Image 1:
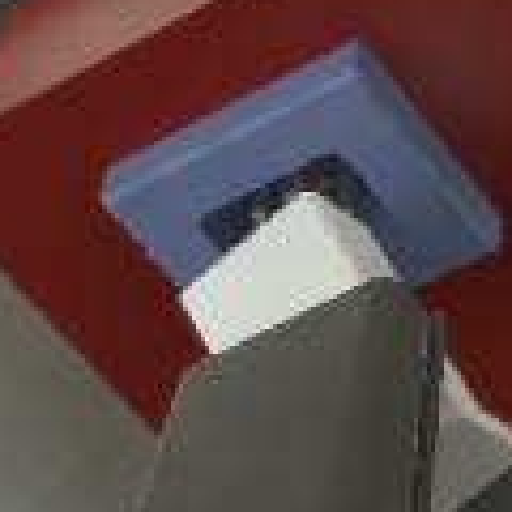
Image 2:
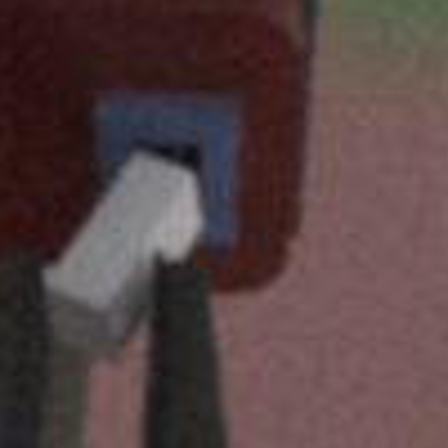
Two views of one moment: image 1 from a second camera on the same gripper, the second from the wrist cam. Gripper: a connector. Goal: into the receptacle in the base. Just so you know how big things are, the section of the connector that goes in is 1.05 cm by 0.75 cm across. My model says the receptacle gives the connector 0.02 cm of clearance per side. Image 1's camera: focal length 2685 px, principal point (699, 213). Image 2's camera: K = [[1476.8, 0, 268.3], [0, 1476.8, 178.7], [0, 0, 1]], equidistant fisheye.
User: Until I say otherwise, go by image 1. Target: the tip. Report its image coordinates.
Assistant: (274, 260)
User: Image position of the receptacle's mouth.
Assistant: (301, 228)
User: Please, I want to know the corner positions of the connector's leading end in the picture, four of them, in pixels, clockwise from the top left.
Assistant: (175, 294), (306, 184), (369, 227), (242, 333)
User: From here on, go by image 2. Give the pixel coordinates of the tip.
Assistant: (169, 189)
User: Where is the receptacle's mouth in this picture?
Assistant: (166, 181)
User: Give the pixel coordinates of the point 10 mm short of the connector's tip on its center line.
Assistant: (124, 257)
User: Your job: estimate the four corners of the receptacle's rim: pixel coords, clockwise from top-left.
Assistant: (130, 141), (201, 143), (199, 219), (131, 217)
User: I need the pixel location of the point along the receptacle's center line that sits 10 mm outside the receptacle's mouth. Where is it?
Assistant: (162, 238)
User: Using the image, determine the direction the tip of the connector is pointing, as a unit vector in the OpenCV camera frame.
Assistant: [0.46, -0.73, 0.51]
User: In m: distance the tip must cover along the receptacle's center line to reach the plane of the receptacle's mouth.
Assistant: 0.0030 m
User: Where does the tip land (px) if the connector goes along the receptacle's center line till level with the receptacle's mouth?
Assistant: (170, 172)
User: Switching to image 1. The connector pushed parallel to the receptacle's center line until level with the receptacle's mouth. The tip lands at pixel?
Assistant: (279, 230)
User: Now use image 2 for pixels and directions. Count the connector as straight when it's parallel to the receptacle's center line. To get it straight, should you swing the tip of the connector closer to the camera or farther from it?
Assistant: farther
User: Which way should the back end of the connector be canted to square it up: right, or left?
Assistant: It should be canted right.
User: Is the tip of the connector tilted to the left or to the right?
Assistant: The tip is tilted to the right.
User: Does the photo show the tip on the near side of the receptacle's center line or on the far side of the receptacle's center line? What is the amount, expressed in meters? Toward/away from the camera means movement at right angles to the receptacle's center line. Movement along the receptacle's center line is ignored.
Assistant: 0.0013 m to the near side
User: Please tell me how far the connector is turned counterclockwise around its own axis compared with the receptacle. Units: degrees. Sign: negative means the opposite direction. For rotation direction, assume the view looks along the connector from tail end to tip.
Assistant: 2.0
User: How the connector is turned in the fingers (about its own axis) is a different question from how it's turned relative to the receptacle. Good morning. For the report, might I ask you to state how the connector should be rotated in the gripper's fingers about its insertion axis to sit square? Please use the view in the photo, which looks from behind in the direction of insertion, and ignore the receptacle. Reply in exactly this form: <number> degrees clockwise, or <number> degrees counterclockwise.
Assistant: 6.6 degrees clockwise
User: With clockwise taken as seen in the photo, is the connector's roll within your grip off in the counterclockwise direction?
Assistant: Yes
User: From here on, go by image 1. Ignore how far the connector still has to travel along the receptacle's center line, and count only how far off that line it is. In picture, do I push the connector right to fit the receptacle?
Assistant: Yes
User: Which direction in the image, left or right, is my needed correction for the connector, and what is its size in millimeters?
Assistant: Right, 1.3 mm
